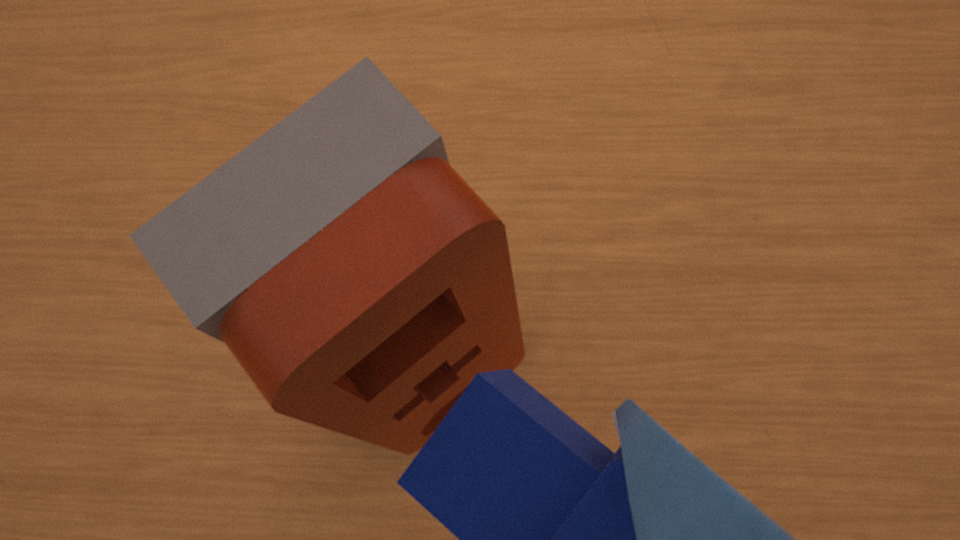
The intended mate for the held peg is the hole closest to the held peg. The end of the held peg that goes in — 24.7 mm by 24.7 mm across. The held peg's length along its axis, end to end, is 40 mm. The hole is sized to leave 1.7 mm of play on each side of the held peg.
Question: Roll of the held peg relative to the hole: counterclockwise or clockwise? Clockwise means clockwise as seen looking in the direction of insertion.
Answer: Counterclockwise
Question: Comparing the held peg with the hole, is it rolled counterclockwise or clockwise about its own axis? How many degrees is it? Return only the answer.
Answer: Counterclockwise, 16°
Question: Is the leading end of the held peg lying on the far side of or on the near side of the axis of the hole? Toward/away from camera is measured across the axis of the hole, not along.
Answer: Near side
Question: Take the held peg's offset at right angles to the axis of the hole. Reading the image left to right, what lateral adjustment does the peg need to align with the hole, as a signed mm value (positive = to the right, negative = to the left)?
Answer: +1.1 mm
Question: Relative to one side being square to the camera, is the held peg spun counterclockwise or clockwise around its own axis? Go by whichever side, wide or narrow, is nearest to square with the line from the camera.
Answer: Counterclockwise
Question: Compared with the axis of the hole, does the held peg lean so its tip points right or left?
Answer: Left
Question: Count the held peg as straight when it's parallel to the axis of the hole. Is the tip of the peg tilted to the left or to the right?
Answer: The tip is tilted to the left.
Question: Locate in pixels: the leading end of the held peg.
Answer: (457, 421)
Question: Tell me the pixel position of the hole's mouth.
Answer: (405, 349)
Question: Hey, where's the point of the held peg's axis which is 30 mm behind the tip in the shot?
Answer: (581, 526)
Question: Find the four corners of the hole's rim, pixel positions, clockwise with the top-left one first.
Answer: (332, 383), (450, 286), (466, 321), (368, 402)
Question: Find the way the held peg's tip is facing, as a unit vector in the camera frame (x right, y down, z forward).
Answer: [-0.76, -0.58, 0.28]
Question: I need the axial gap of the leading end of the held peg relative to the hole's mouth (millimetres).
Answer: 18.5 mm
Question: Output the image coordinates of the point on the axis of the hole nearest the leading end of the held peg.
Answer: (462, 419)
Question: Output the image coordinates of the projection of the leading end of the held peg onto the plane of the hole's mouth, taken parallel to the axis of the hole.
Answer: (400, 350)
